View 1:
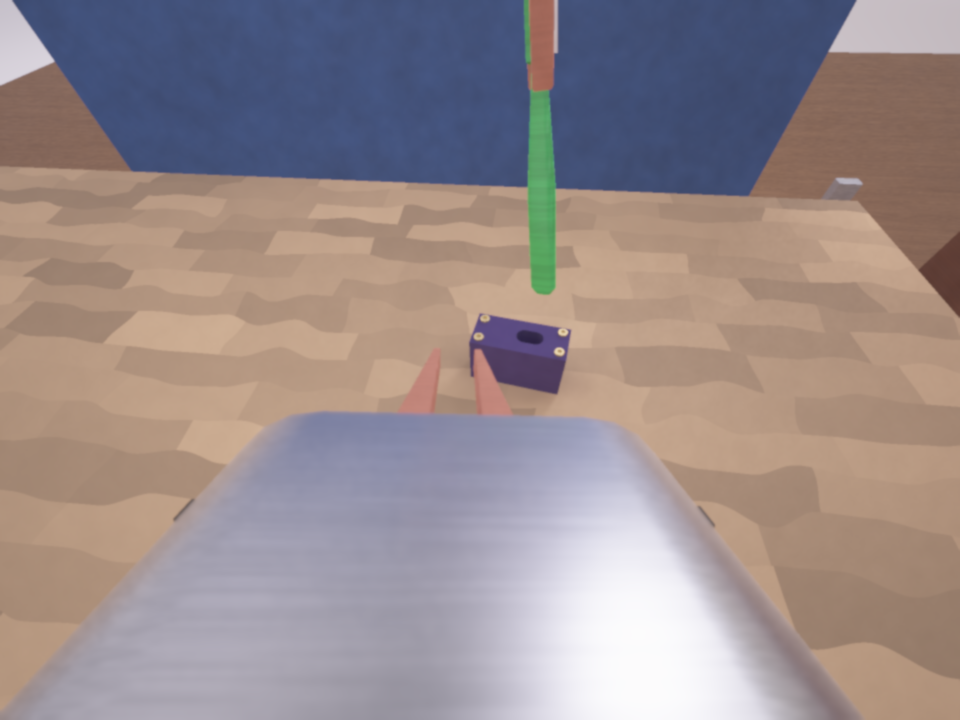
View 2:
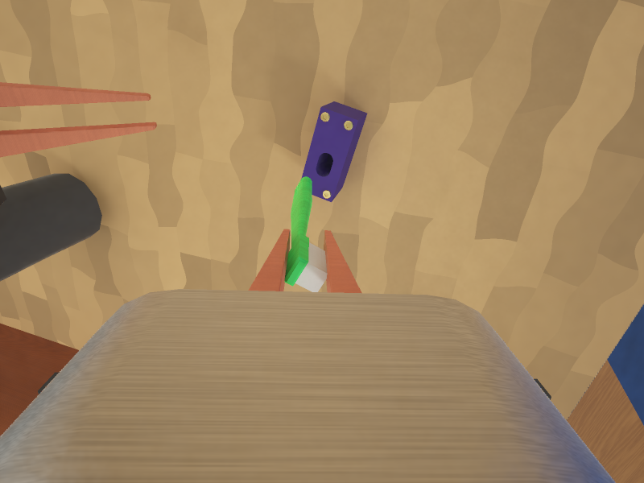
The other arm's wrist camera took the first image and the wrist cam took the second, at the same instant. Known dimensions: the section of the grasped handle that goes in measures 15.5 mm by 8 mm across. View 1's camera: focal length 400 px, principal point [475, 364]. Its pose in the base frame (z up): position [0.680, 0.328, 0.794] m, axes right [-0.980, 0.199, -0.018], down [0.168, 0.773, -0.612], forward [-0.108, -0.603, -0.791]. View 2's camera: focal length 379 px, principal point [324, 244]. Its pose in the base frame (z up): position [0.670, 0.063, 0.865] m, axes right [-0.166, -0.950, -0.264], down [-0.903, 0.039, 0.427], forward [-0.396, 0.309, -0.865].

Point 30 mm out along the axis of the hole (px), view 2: [313, 175]
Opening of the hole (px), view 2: [324, 164]
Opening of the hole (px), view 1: [529, 337]
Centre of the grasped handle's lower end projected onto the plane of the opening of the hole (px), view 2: [320, 169]

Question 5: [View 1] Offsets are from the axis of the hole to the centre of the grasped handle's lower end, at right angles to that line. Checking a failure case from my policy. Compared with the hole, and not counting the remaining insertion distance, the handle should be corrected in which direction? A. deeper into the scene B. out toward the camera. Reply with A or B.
A

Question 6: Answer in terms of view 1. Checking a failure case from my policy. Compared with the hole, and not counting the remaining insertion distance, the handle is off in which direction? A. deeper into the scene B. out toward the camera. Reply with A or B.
B
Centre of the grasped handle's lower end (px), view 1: [543, 292]
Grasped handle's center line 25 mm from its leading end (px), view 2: [302, 194]

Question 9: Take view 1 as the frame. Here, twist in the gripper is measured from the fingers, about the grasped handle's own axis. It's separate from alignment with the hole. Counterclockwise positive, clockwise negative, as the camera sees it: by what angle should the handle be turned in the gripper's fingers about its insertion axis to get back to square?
29°

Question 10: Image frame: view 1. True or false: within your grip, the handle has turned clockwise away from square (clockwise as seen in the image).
True
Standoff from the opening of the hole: 44 mm

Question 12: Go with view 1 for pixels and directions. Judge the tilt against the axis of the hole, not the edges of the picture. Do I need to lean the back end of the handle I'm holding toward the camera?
Yes.

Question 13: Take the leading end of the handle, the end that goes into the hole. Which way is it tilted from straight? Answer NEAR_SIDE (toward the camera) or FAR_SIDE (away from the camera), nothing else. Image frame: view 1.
NEAR_SIDE
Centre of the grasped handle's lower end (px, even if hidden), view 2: [303, 186]

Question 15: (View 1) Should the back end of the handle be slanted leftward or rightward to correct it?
It should be slanted rightward.
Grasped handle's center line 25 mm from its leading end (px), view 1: [542, 253]
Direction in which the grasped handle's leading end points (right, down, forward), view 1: [0.12, 0.81, 0.57]
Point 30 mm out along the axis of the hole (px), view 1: [534, 306]
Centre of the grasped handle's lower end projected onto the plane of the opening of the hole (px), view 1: [536, 340]

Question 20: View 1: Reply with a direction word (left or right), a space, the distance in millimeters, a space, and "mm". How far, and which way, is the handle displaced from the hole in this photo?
right 5 mm

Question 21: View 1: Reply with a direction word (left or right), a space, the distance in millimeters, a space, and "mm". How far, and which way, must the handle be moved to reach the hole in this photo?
left 5 mm

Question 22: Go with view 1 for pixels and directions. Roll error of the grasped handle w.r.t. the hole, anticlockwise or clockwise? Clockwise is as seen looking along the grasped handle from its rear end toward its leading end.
Clockwise

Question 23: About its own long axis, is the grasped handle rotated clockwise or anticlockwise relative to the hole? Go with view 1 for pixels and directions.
Clockwise

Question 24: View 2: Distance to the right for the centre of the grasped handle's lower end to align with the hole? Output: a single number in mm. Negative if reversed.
3

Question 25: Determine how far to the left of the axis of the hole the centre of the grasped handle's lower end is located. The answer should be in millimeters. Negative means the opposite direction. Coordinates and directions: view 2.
3
